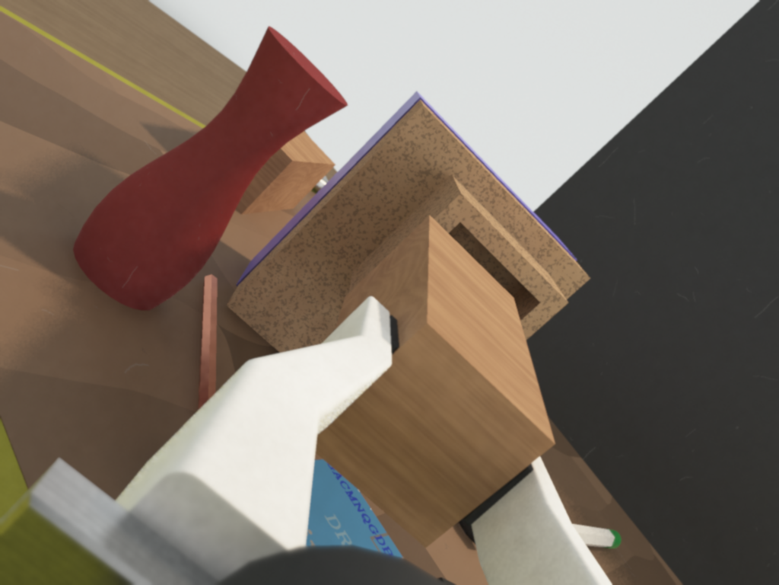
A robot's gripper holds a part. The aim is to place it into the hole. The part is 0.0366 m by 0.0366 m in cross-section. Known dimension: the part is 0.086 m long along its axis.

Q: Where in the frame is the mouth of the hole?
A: (457, 302)

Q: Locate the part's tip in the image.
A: (429, 297)

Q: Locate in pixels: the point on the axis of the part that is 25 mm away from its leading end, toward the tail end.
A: (428, 327)

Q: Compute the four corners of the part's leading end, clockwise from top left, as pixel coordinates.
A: (345, 296), (429, 215), (513, 297), (428, 373)

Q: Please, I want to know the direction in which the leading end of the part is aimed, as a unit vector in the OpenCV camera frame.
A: [0.05, -0.33, 0.94]

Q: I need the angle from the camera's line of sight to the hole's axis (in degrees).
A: 20 degrees

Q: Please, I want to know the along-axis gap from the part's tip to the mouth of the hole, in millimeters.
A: 6 mm

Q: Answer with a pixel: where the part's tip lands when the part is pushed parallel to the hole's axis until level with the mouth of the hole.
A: (428, 291)

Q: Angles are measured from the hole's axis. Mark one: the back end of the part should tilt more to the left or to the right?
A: right

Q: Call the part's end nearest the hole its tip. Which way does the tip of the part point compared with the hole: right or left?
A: Right

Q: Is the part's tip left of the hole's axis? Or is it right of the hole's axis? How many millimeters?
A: left, 8 mm

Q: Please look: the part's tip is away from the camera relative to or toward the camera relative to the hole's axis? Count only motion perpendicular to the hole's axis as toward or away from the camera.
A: toward

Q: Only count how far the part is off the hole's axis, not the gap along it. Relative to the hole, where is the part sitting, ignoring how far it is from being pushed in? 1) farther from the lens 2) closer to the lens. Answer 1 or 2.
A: 2

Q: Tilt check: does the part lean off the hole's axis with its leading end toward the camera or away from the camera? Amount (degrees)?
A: toward, 1 degree
